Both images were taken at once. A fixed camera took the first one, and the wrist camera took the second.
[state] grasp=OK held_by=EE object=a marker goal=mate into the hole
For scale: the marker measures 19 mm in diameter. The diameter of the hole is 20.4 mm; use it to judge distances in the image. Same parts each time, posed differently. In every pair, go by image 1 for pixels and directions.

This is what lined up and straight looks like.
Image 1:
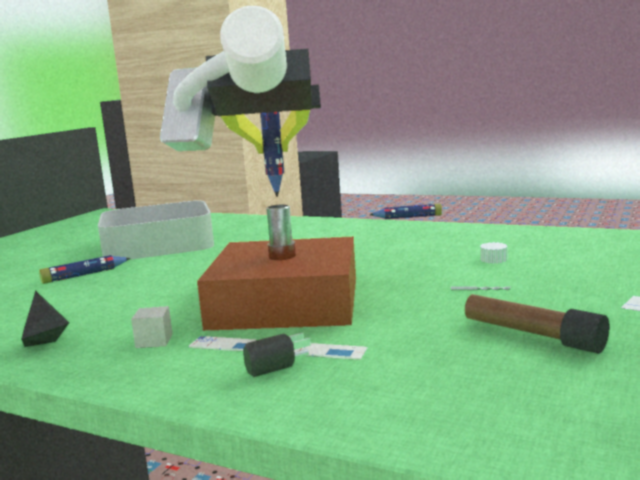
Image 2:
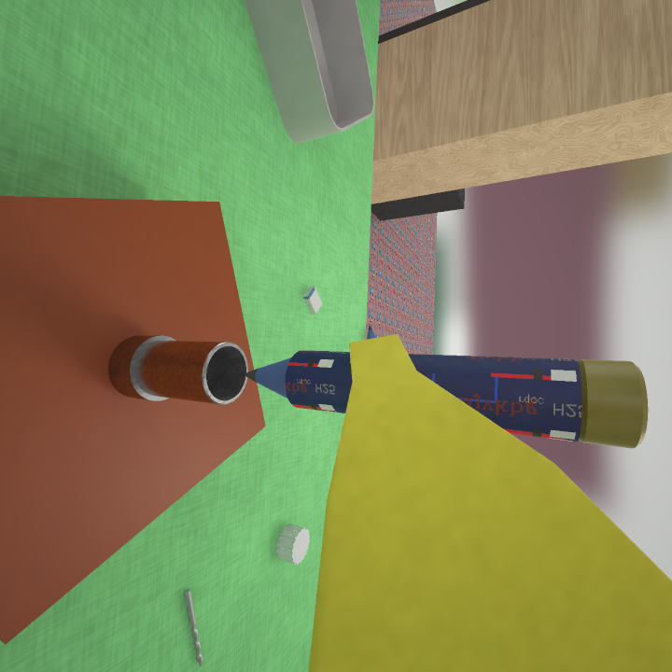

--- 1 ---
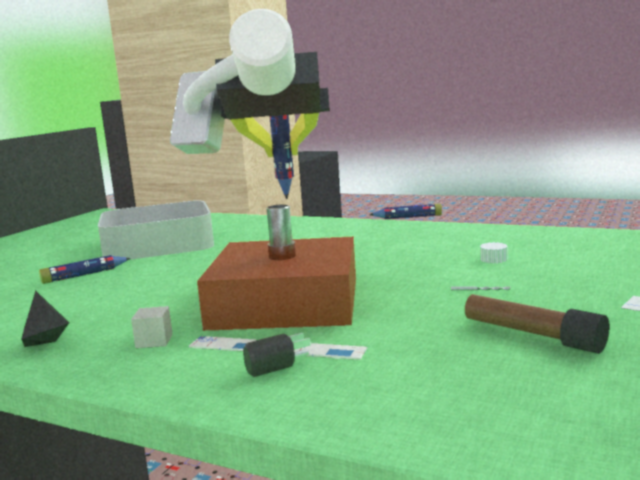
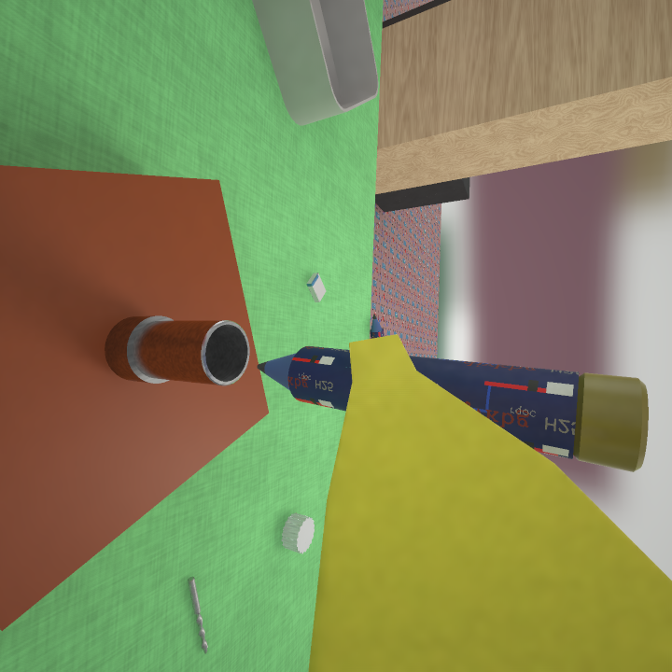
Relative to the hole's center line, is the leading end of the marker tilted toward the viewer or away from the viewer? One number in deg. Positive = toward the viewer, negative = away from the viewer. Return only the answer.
-6.7
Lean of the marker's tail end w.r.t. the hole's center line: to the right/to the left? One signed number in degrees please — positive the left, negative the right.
+0.5
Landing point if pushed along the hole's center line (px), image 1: (287, 204)
